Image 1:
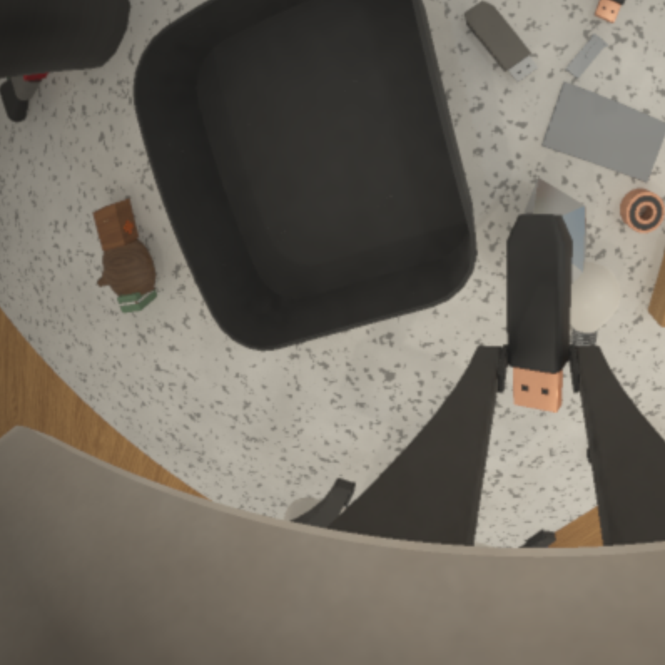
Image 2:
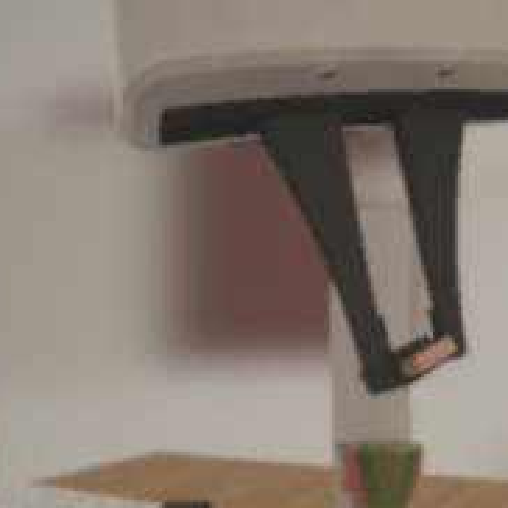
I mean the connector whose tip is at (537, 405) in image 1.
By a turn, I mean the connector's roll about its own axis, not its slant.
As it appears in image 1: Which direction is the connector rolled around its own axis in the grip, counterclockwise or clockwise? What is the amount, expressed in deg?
19 degrees clockwise
